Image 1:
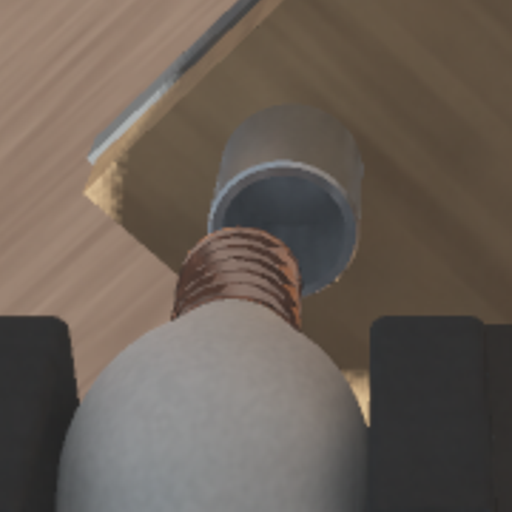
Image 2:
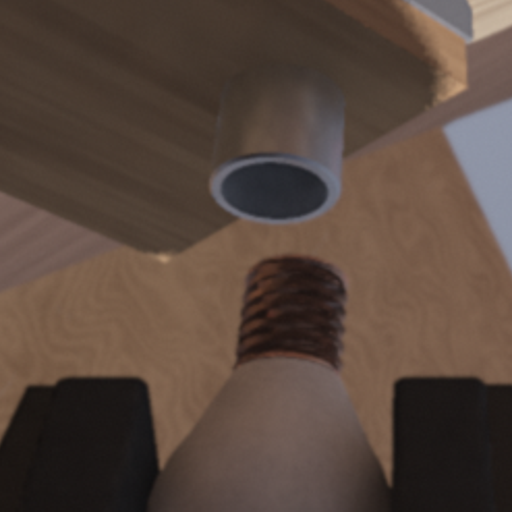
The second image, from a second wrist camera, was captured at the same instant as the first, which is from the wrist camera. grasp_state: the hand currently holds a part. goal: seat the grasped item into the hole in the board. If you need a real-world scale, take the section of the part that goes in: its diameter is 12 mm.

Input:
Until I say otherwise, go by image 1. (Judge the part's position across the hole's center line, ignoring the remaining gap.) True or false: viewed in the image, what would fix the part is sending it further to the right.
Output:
True

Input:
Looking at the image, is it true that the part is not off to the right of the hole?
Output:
Yes

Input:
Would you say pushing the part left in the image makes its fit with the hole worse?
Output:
Yes

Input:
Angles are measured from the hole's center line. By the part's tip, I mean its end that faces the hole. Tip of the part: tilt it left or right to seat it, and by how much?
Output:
Right by 2°

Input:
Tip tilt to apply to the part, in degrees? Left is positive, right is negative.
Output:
-2°

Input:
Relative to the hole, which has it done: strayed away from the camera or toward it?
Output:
toward

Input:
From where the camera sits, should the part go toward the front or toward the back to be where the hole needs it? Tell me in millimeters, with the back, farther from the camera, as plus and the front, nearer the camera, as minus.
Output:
+0.8 mm

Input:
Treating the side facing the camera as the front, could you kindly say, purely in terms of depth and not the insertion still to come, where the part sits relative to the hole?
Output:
In front of it
